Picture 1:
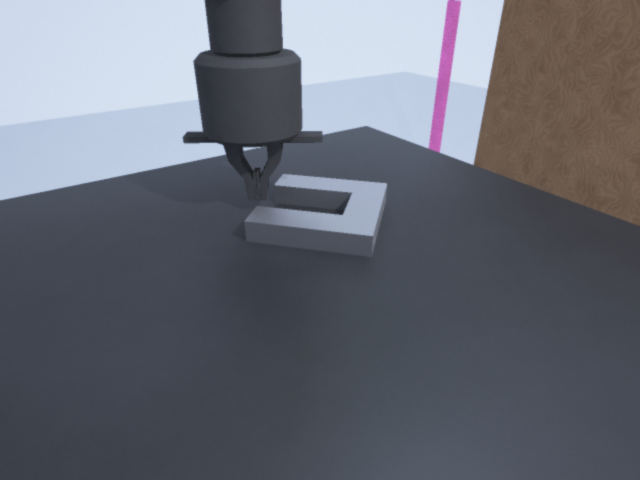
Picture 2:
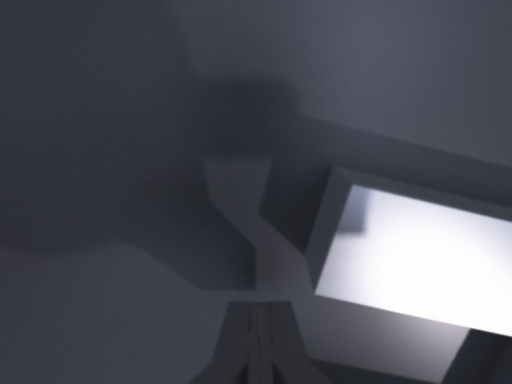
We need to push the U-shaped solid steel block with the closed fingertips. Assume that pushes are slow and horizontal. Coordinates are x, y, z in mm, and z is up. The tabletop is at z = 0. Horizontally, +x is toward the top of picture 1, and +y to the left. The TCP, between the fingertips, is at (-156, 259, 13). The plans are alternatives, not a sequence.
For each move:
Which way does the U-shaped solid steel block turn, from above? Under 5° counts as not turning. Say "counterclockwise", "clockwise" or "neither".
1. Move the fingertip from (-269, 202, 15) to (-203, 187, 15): counterclockwise
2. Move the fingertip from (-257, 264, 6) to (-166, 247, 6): clockwise
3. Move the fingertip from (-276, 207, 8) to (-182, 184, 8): counterclockwise
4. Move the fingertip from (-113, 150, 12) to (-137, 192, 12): counterclockwise
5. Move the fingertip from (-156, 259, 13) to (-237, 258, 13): counterclockwise
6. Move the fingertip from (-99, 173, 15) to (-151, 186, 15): neither
